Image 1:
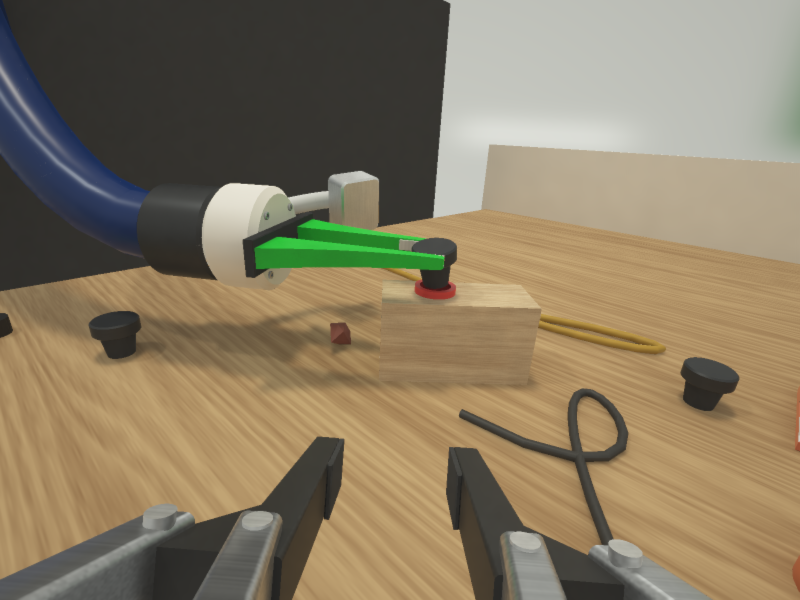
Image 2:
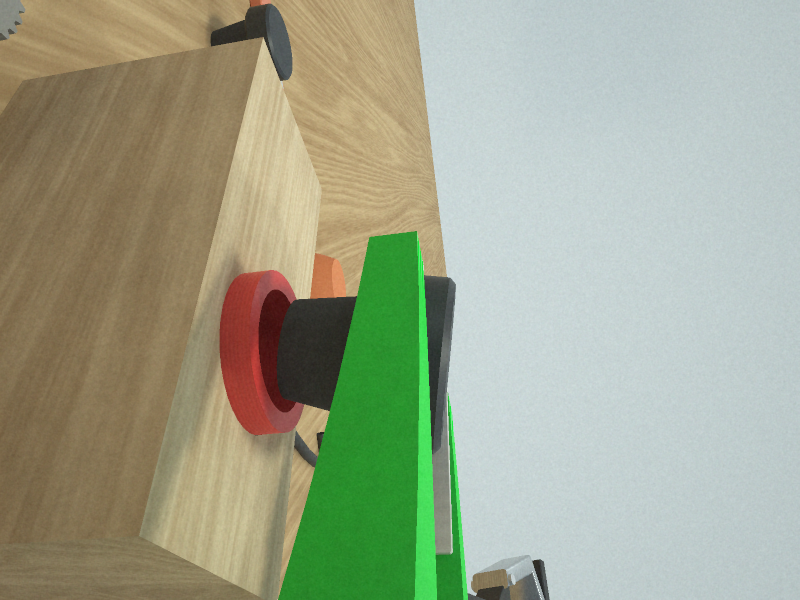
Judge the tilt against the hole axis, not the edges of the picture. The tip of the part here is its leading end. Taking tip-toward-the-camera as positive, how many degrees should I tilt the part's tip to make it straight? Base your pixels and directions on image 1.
10 degrees
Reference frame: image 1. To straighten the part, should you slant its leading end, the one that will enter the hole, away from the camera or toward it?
toward
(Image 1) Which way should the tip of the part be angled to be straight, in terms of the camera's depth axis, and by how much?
Toward the camera, 10°
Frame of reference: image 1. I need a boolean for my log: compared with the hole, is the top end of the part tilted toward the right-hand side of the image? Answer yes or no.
no
